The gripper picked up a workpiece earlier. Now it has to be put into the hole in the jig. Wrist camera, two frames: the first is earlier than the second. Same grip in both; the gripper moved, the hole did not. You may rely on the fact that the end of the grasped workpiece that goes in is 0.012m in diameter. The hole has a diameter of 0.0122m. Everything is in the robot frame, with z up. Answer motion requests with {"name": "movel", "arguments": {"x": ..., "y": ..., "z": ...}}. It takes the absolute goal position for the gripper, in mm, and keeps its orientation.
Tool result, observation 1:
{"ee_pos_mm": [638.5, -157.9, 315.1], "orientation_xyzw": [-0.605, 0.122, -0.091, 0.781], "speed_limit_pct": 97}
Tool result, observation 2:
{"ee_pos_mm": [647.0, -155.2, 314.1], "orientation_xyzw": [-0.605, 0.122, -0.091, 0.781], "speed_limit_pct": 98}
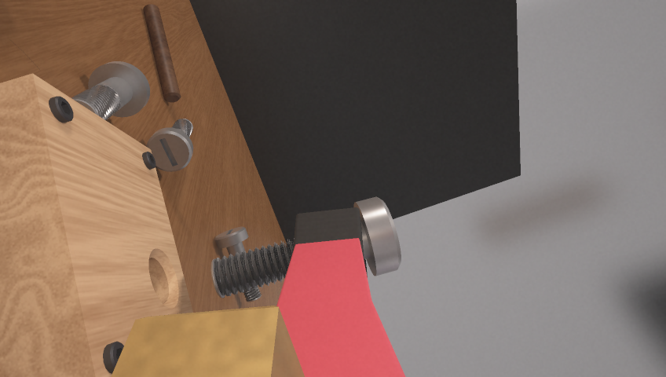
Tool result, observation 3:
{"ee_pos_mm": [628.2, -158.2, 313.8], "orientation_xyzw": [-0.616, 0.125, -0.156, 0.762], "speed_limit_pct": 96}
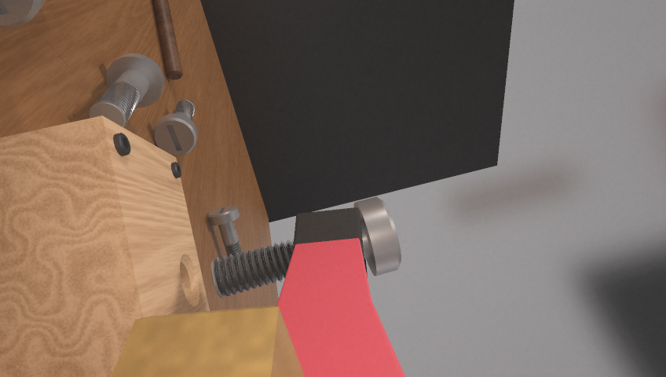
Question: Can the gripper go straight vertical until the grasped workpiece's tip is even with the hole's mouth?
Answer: {"name": "movel", "arguments": {"x": 628.2, "y": -158.2, "z": 305.2}}

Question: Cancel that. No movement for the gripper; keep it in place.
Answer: {"name": "movel", "arguments": {"x": 628.2, "y": -158.2, "z": 313.8}}
